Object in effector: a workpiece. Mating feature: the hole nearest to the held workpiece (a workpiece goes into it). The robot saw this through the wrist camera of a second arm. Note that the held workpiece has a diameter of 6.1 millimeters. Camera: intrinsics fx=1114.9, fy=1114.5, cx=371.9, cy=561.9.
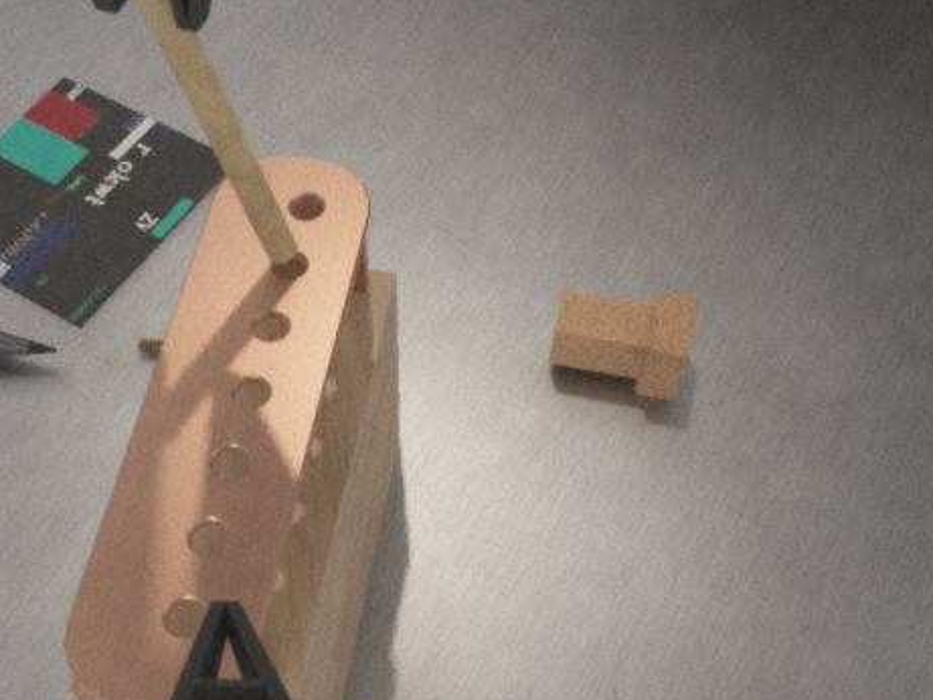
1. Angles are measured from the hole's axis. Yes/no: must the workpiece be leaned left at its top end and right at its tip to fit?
no

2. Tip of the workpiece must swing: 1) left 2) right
1

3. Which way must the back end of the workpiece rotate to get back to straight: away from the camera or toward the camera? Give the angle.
Toward the camera, 10°

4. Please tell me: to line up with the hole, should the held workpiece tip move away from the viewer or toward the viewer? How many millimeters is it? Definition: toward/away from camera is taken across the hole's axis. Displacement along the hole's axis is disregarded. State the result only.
Toward, 0.4 mm
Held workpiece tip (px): (284, 254)
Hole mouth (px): (289, 264)
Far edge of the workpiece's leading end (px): (284, 247)
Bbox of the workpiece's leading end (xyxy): [273, 246, 295, 263]
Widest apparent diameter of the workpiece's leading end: 23 px
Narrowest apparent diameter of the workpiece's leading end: 14 px
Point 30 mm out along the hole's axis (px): (271, 141)
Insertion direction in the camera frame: [0.03, 0.44, 0.90]
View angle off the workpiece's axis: 54°
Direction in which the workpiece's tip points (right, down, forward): [0.31, 0.54, 0.79]
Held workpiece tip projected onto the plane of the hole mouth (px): (285, 263)
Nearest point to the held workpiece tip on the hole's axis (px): (288, 256)
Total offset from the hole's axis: 0.8 mm
